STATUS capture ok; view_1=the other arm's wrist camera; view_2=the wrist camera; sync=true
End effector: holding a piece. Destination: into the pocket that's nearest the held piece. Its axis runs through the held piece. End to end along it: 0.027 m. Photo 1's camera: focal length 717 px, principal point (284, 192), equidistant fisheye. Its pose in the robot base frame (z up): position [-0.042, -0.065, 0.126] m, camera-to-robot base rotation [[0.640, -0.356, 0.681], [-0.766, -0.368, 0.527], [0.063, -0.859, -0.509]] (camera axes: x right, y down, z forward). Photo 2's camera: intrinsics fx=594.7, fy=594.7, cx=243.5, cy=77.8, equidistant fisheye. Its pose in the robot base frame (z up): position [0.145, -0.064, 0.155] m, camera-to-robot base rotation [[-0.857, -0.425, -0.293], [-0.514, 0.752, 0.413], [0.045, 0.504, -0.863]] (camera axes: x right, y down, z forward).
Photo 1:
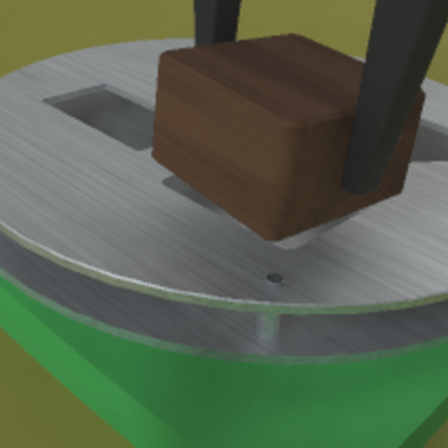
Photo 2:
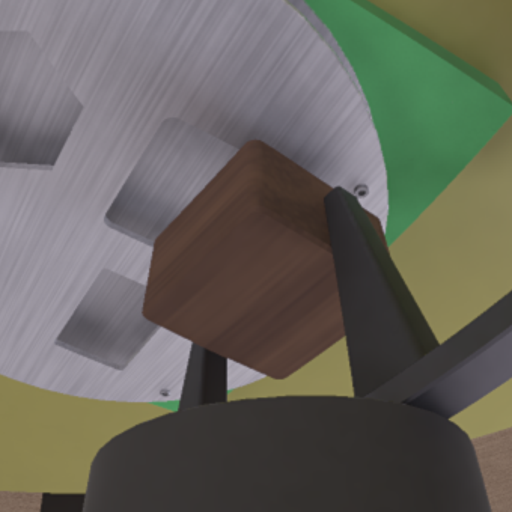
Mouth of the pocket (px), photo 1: (276, 188)
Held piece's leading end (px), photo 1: (277, 175)
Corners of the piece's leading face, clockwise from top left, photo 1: (151, 158), (281, 125), (401, 193), (271, 244)
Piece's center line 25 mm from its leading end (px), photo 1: (292, 79)
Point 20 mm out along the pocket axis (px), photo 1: (285, 120)
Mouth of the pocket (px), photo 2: (202, 206)
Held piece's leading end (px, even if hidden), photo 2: (266, 233)
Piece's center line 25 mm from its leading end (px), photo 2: (269, 301)
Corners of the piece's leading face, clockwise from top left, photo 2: (253, 137), (380, 220), (276, 308), (154, 242)
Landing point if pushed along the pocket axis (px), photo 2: (266, 203)
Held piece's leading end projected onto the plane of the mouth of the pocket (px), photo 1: (271, 220)

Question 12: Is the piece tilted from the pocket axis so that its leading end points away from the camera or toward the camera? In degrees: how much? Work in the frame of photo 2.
Away, 2 deg

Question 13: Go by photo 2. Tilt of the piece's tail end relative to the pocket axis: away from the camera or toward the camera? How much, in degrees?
Toward, 2 deg

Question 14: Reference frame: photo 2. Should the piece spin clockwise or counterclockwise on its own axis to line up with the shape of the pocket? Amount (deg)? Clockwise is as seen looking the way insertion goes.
Counterclockwise, 7 deg

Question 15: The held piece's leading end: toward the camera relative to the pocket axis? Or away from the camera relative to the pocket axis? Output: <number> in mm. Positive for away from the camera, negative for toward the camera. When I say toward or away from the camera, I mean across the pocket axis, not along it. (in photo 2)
-2.6

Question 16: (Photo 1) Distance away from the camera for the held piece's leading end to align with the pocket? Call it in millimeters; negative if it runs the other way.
18.3

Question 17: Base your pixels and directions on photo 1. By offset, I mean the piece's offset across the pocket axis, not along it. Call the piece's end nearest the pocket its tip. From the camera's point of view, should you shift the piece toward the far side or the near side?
The far side

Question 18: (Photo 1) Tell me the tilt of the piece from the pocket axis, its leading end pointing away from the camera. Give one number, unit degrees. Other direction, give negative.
1

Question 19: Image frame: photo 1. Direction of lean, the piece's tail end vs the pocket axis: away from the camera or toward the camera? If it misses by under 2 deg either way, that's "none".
none
